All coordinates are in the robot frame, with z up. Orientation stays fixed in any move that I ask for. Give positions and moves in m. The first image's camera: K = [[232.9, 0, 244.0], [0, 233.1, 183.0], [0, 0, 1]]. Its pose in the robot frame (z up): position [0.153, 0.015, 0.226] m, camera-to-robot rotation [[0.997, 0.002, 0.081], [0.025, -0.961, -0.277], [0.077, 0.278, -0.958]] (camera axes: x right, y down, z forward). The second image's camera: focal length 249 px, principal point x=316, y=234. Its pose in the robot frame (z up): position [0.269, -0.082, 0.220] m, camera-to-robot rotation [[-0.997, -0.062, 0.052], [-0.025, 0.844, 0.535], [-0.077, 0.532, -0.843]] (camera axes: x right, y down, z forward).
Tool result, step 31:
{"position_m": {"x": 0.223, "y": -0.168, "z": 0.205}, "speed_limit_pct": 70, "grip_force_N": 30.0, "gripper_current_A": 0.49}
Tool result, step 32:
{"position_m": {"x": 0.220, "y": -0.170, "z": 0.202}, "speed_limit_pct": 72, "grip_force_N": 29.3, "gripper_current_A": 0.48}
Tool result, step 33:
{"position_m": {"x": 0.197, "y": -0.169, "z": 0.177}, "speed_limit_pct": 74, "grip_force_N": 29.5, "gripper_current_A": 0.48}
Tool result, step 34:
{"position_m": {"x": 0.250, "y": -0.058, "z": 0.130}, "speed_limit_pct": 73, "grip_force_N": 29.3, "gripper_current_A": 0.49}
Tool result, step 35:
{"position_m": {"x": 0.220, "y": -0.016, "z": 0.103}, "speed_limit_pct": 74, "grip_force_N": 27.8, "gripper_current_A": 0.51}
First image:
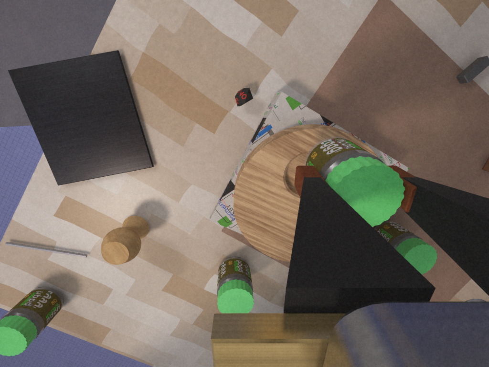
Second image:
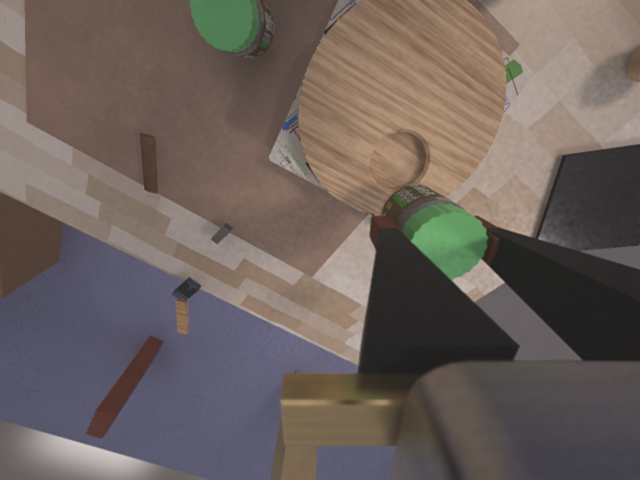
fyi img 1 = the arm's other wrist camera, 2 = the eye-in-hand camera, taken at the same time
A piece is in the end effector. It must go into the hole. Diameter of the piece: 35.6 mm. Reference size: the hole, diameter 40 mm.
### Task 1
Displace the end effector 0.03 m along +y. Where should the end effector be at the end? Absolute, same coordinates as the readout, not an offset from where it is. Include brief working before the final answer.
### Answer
Now at {"x": 0.220, "y": -0.016, "z": 0.103}
Move by {"x": 0.000, "y": 0.030, "z": 0.000}
x: 0.220 + 0.000 = 0.220
y: -0.016 + 0.030 = 0.014
z: 0.103 + 0.000 = 0.103
Answer: {"x": 0.220, "y": 0.014, "z": 0.103}
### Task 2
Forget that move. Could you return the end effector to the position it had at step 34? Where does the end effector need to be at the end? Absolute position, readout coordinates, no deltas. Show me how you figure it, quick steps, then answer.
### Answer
Now at {"x": 0.220, "y": -0.016, "z": 0.103}
Move by {"x": 0.030, "y": -0.042, "z": 0.027}
x: 0.220 + 0.030 = 0.250
y: -0.016 - 0.042 = -0.058
z: 0.103 + 0.027 = 0.130
Answer: {"x": 0.250, "y": -0.058, "z": 0.130}
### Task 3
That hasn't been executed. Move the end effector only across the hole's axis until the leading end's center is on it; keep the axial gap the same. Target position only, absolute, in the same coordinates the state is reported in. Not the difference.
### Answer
{"x": 0.219, "y": -0.040, "z": 0.099}
